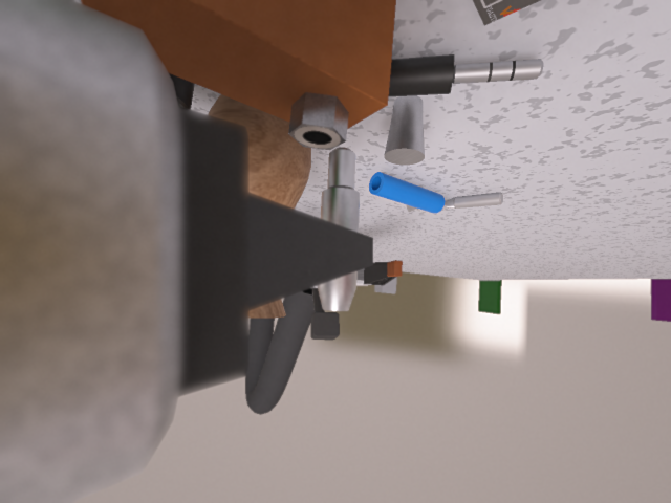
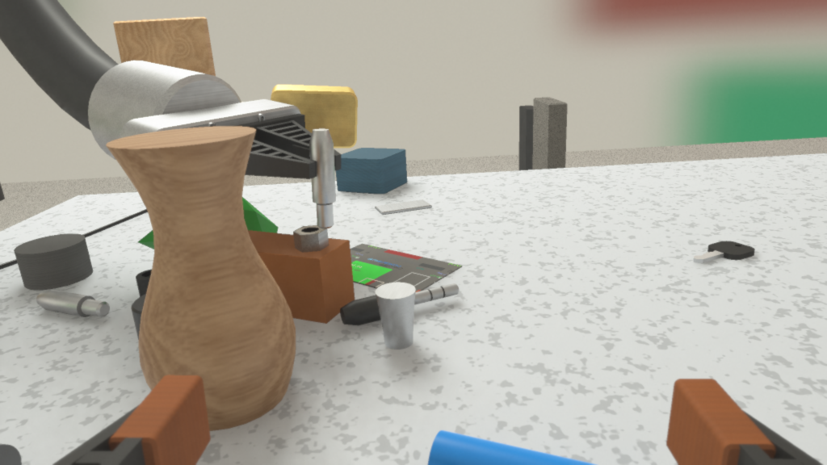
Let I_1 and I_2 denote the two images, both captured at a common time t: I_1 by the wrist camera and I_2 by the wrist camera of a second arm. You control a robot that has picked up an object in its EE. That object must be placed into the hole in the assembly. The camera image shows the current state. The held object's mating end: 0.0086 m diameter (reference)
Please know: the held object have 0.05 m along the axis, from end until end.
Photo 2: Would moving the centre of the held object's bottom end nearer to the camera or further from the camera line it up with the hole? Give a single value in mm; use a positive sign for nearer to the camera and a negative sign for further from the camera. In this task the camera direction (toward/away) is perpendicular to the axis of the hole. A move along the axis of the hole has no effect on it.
-4.1
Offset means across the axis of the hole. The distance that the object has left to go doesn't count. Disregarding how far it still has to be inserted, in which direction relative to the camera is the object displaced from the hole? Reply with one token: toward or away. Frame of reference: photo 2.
toward
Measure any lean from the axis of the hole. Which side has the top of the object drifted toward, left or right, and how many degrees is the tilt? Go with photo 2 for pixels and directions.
Right, 3°
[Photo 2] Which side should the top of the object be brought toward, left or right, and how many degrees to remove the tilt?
Left, 3°
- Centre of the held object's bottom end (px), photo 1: (342, 151)
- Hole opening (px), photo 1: (317, 137)
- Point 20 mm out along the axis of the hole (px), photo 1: (310, 200)
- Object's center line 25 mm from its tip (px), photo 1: (339, 228)
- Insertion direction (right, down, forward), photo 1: [0.10, -0.99, 0.11]
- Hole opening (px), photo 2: (310, 229)
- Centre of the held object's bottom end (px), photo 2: (325, 227)
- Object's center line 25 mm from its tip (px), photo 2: (323, 179)
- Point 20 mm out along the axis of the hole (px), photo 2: (305, 192)
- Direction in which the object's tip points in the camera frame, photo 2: [0.00, 0.96, 0.29]
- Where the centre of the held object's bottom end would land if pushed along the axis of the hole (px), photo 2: (325, 230)
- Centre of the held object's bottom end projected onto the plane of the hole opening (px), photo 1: (343, 146)
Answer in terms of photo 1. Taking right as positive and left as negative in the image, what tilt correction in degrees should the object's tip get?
3°
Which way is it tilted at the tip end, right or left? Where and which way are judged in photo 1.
left
